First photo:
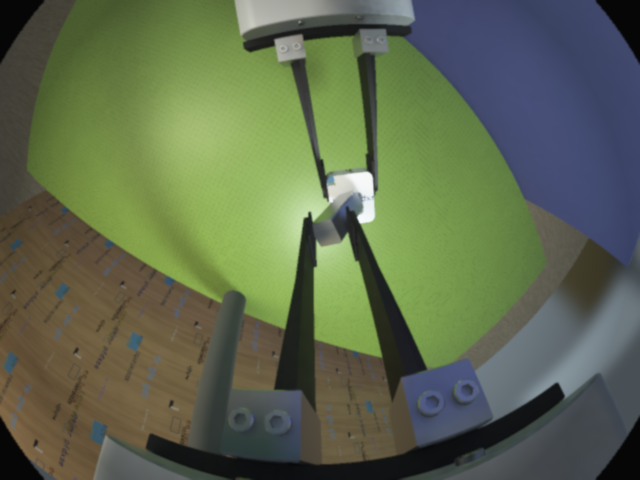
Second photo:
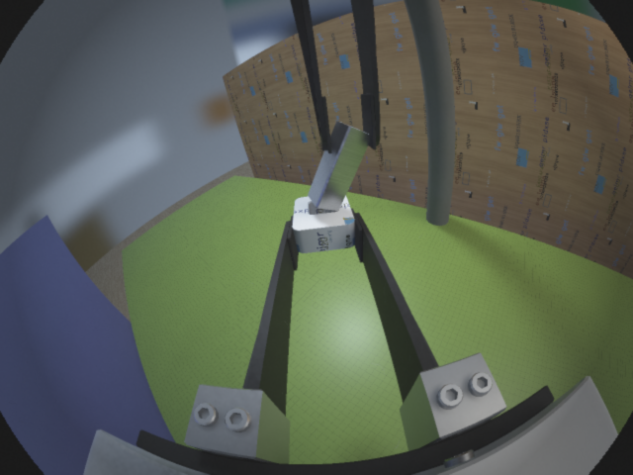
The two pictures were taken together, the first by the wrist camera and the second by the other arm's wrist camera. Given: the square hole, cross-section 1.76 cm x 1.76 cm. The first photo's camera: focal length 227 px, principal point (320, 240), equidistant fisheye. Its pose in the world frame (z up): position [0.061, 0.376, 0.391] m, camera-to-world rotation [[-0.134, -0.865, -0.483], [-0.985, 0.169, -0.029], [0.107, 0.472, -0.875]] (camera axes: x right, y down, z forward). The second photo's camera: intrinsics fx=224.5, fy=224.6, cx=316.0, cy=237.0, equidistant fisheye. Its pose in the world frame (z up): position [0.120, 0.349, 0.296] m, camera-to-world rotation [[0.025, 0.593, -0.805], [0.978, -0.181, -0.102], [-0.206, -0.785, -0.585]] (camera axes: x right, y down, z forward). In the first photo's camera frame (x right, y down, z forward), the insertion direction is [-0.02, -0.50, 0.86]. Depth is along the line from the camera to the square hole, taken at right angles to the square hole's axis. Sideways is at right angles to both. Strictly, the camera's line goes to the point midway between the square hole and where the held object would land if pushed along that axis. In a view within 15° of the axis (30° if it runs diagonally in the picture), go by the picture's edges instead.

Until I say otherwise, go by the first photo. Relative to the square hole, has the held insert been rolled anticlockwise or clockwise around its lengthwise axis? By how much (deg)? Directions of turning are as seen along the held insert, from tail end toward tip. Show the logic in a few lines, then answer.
Across its tip, its midline runs from (346, 192) to (355, 210)
Matched to the square hole, that would run from (349, 191) to (352, 211)
So it's rolled about 20° anticlockwise
So: 20° anticlockwise
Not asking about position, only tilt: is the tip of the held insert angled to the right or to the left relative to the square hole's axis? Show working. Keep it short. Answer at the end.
Tip at (351, 201)
30 mm back along its center line: (336, 220)
If it were straight, that would be at (358, 218)
The difference has a component of 21.0 px to the left
At about 1.58 px/mm, that's 21.0 / 1.58 = 13.3 mm
Its tail end leans asin(13.3 / 30) = 26° that way, so its tip points to the right
So: Right
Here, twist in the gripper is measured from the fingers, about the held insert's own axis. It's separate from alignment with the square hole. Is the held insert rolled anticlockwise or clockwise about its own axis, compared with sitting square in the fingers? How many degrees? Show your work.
Across its tip, its midline runs from (346, 192) to (355, 210)
Square in the fingers, that would run from (350, 191) to (351, 211)
So it's rolled about 20° anticlockwise
So: 20° anticlockwise
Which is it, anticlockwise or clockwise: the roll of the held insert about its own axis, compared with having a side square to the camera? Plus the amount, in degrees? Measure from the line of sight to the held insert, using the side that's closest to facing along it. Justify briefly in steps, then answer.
Across its tip, its midline runs from (346, 192) to (355, 210)
Square to the camera, that would run from (342, 194) to (359, 208)
So it's rolled about 31° clockwise
So: 31° clockwise
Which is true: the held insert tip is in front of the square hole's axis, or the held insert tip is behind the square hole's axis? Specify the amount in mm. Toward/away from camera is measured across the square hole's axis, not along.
4.3 mm in front
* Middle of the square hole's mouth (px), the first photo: (351, 204)
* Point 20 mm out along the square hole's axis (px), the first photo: (355, 215)
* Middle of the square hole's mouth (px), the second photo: (322, 205)
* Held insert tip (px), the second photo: (323, 202)
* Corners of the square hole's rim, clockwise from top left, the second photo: (308, 201), (335, 198), (338, 211), (308, 214)
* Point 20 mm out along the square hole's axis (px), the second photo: (319, 175)
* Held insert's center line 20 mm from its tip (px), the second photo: (335, 172)
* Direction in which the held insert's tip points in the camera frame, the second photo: [-0.34, 0.79, 0.51]
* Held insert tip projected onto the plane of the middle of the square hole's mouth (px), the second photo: (323, 209)
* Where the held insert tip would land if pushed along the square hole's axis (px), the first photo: (350, 199)
